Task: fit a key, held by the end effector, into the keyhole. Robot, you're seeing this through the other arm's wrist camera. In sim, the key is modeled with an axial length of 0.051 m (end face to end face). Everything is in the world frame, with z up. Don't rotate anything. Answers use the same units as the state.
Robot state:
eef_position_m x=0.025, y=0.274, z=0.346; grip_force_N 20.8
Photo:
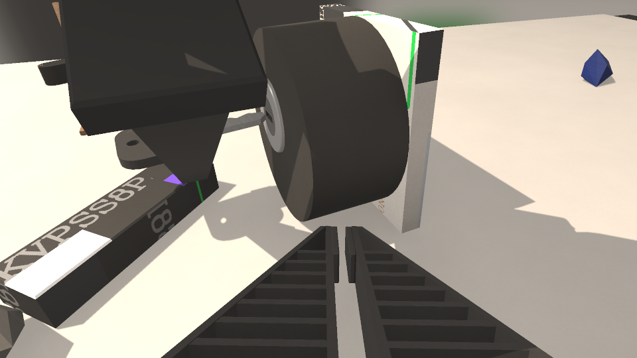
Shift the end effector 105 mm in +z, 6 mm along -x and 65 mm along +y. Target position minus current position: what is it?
x=-0.006, y=0.065, z=0.105
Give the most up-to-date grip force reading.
20.8 N
